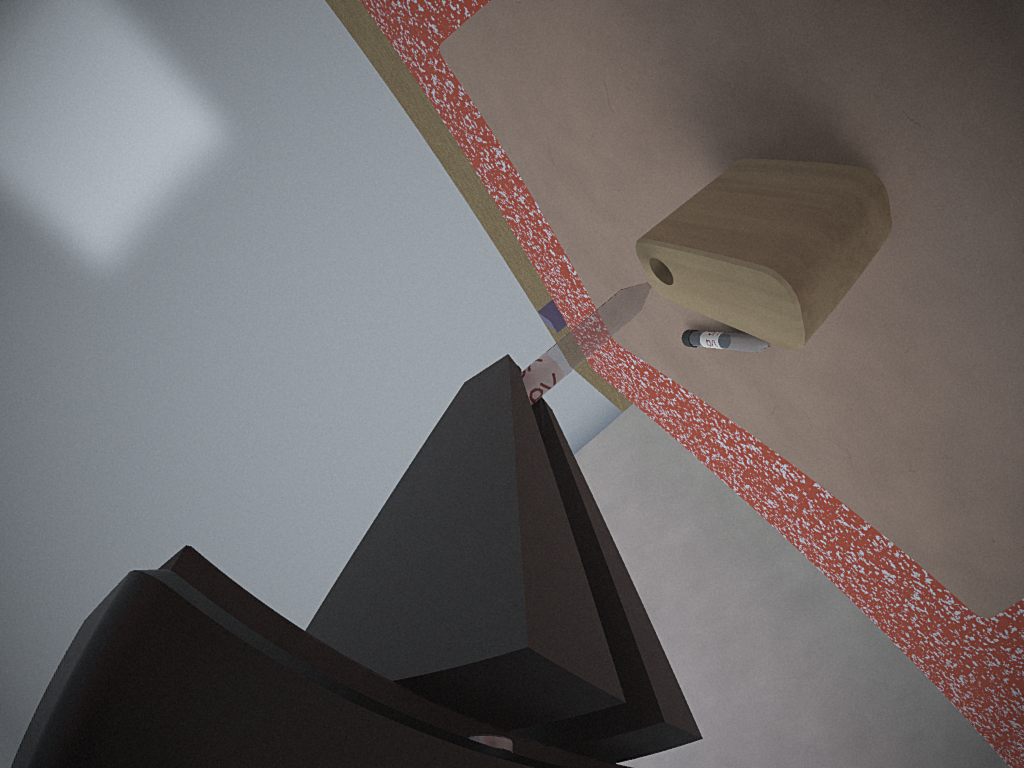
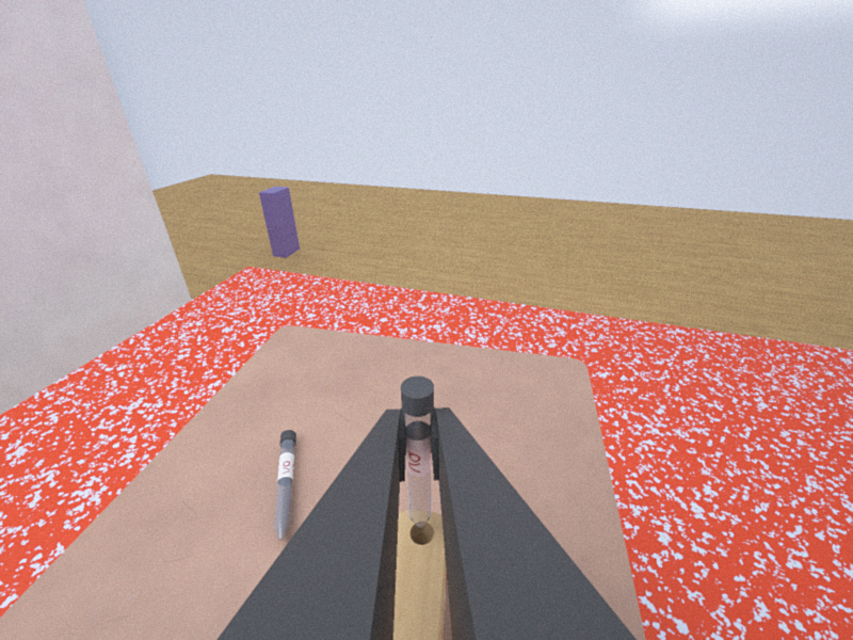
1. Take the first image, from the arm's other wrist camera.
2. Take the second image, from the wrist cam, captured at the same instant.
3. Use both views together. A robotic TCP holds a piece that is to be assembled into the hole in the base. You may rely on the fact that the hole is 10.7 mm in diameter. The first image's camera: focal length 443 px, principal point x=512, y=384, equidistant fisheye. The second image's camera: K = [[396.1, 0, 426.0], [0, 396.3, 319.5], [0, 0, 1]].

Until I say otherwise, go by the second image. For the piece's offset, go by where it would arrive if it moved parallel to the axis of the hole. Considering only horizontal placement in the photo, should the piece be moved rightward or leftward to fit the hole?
It should be moved rightward.
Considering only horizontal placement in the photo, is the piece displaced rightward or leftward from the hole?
It's displaced leftward.
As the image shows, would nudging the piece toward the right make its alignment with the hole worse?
No
